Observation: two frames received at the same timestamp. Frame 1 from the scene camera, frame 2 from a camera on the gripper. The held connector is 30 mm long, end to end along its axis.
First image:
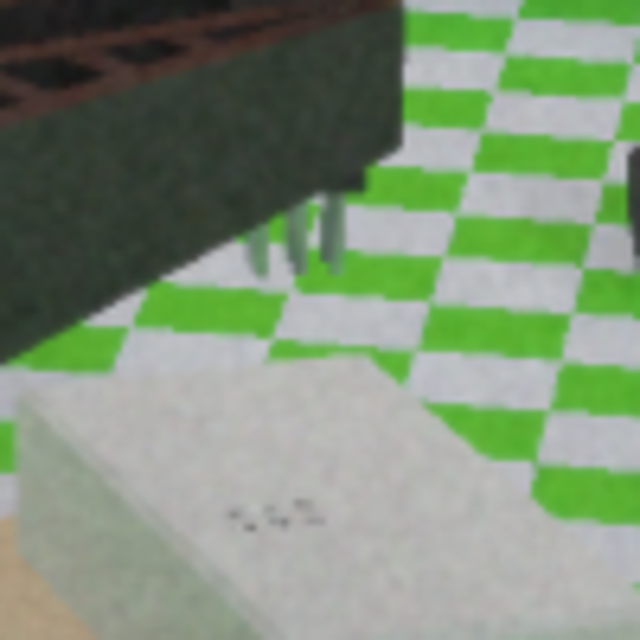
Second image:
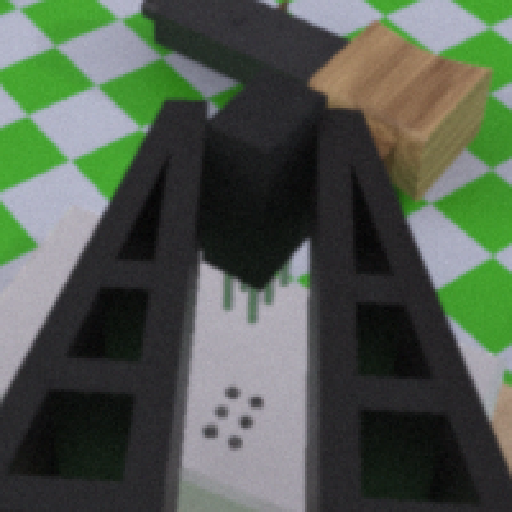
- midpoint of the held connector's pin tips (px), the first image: (294, 267)
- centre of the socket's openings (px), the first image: (272, 515)
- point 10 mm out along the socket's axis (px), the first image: (275, 412)
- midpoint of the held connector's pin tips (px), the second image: (256, 294)
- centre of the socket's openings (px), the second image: (233, 416)
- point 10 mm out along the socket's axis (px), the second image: (236, 369)
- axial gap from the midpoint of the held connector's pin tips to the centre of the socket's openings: 24 mm
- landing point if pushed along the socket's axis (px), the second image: (249, 416)
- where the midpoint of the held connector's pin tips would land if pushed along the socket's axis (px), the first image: (288, 521)
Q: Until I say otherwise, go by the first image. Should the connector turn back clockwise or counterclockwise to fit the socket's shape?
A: counterclockwise
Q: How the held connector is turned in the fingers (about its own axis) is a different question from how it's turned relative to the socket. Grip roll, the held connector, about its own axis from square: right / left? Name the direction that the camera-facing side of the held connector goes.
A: left
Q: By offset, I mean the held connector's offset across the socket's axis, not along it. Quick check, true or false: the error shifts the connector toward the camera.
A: True
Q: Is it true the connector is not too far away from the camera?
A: Yes
